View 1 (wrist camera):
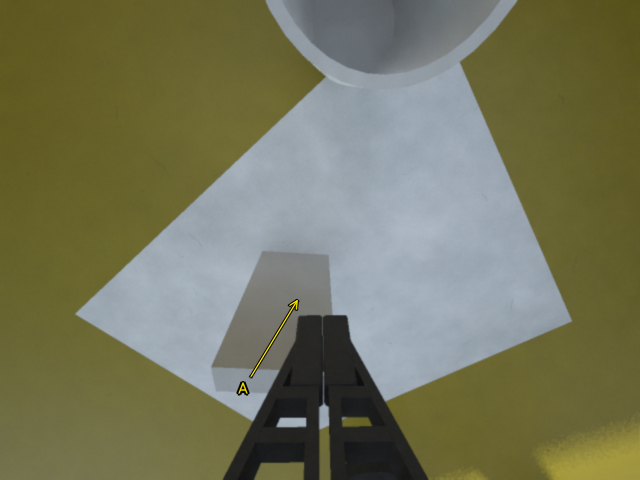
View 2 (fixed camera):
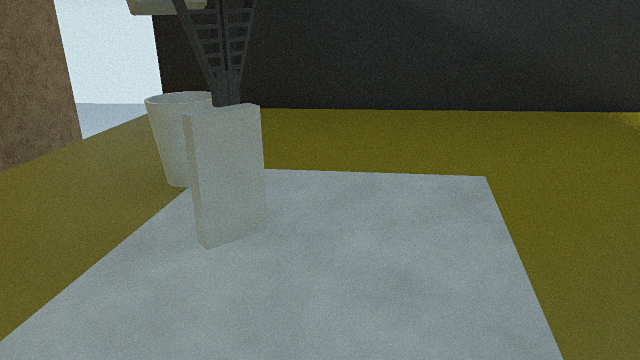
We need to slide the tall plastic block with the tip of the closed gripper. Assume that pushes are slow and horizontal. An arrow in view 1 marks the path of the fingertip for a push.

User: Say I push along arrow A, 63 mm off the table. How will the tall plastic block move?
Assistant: It starts to tip over.
